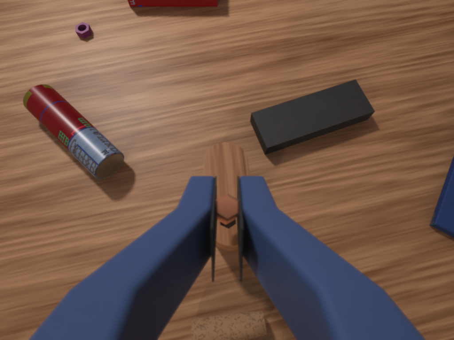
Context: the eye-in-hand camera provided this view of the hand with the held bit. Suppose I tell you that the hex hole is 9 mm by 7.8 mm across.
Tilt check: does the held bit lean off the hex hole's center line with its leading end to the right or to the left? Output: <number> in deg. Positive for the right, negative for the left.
-1

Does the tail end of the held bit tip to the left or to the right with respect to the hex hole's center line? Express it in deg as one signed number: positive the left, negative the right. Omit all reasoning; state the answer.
-1

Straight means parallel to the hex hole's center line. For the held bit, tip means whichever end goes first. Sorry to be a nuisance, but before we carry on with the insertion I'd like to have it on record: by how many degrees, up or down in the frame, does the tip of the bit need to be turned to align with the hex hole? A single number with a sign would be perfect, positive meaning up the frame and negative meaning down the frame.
-8°
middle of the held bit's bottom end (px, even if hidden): (225, 215)
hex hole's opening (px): (227, 219)
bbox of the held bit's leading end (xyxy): [219, 208, 232, 223]
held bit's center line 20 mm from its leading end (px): (226, 212)
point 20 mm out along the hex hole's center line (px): (228, 211)
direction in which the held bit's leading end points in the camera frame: [-0.02, 0.20, 0.98]
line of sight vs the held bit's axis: 3 degrees
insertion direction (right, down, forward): [0.00, 0.34, 0.94]
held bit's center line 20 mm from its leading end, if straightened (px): (225, 205)
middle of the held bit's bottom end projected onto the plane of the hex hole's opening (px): (225, 220)
